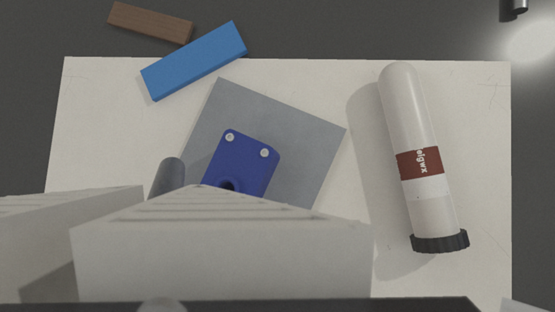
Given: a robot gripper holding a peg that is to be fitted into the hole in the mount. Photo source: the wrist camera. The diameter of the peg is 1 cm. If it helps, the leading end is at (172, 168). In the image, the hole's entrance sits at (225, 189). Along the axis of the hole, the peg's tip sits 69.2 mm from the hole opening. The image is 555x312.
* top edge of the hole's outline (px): (226, 181)
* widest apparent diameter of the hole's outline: 17 px
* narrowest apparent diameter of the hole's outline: 16 px
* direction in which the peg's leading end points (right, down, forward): [-0.26, -0.27, 0.93]
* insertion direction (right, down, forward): [0.14, 0.11, 0.98]
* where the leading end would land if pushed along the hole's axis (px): (226, 176)

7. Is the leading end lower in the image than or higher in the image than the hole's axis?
higher

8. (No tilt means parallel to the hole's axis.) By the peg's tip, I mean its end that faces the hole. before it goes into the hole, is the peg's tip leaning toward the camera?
no

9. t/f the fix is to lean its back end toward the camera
false

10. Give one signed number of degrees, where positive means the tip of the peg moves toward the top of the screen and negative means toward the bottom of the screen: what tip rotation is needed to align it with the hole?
-20

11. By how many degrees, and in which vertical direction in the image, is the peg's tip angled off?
20° up
